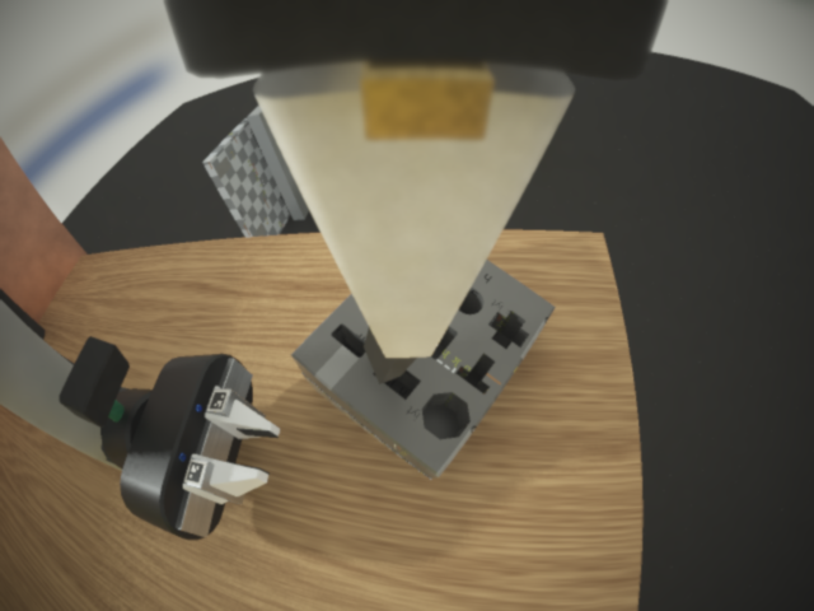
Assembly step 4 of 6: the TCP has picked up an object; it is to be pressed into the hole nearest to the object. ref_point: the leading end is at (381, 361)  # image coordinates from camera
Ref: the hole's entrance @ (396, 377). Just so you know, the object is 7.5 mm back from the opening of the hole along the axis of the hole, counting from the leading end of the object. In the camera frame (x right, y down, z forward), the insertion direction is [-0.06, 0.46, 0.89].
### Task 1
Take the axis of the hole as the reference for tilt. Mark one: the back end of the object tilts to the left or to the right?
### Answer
right

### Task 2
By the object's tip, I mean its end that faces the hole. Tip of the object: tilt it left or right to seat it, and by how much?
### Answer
Right by 6.9°

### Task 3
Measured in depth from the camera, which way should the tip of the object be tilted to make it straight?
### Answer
Toward the camera

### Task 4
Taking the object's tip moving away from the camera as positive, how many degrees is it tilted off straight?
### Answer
6.3°

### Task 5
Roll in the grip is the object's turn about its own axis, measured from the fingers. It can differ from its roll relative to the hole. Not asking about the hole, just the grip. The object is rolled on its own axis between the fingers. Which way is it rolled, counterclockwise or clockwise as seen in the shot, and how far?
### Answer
Counterclockwise, 24.2°

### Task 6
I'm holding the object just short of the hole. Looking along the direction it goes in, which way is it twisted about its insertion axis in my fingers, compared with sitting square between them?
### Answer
Counterclockwise

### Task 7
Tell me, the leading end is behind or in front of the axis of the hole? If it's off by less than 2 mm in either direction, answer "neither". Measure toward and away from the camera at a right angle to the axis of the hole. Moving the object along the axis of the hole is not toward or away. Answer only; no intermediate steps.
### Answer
behind

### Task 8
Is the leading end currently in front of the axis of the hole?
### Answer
no

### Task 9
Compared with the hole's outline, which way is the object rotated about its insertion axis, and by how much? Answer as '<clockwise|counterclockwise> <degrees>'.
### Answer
clockwise 26.6

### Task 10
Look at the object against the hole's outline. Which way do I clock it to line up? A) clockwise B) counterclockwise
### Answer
B
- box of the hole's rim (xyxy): [372, 355, 421, 400]
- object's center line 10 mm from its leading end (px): (383, 358)
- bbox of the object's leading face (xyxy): [365, 341, 397, 382]
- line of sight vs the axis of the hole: 16.4°
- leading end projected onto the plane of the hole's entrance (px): (381, 365)
